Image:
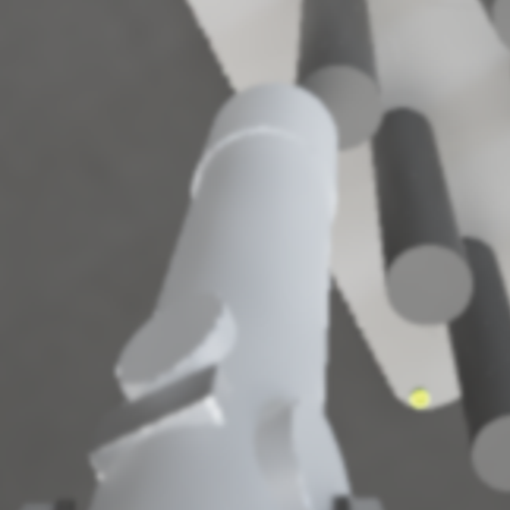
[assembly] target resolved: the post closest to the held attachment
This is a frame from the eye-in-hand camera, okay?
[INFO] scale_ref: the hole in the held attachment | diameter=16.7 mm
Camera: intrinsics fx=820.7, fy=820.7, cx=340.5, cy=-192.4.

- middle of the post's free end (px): (337, 108)
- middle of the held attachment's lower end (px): (274, 143)
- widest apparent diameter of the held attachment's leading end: 126 px
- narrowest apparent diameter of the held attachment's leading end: 122 px
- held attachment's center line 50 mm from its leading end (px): (230, 382)
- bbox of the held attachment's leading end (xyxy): [211, 81, 337, 205]
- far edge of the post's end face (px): (336, 151)
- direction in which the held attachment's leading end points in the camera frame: [0.00, -0.05, 1.00]
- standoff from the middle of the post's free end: 11 mm
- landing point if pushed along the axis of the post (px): (278, 109)

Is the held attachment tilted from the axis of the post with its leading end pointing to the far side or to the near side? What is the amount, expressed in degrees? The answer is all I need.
far side, 4 deg

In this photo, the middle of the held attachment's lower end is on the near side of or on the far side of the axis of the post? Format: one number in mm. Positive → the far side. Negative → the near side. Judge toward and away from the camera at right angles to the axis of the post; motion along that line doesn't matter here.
1

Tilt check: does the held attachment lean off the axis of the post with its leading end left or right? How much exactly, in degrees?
right, 1 deg

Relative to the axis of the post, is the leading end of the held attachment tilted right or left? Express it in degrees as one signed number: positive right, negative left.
1
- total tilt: 4 deg
